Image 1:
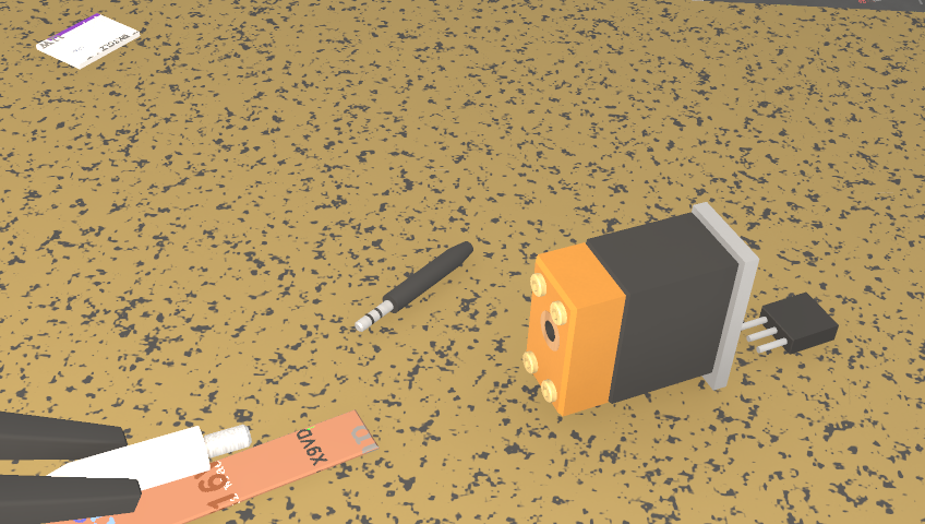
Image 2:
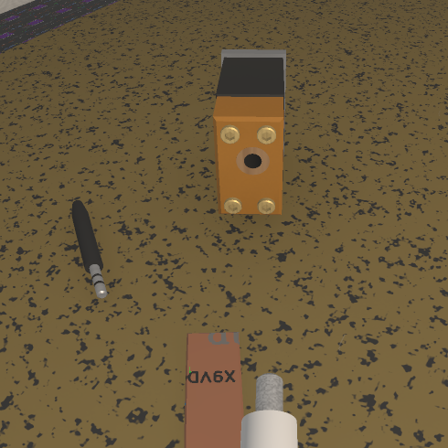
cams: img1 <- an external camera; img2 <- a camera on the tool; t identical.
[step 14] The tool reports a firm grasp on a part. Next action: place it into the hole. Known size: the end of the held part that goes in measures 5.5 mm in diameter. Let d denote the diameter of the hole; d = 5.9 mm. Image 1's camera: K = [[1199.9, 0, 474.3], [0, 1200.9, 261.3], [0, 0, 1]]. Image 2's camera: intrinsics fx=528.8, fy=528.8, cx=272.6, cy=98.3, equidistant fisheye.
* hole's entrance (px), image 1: (550, 330)
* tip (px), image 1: (249, 434)
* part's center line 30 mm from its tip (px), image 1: (122, 471)
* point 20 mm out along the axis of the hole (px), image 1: (481, 350)
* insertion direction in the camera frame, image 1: [0.91, -0.23, 0.33]
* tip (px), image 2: (269, 377)
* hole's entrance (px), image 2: (252, 161)
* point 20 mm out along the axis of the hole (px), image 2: (250, 198)
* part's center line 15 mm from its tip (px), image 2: (269, 439)
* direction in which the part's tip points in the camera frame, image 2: [0.00, -0.46, 0.89]
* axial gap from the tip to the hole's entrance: 83.6 mm
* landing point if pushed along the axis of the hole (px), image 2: (271, 159)
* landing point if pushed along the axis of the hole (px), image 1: (560, 344)
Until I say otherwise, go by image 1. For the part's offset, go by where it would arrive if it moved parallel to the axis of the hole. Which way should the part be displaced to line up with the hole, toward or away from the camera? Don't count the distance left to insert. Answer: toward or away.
away
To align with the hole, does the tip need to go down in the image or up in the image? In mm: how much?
up, 4.2 mm
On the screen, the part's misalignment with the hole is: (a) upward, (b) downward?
(b) downward
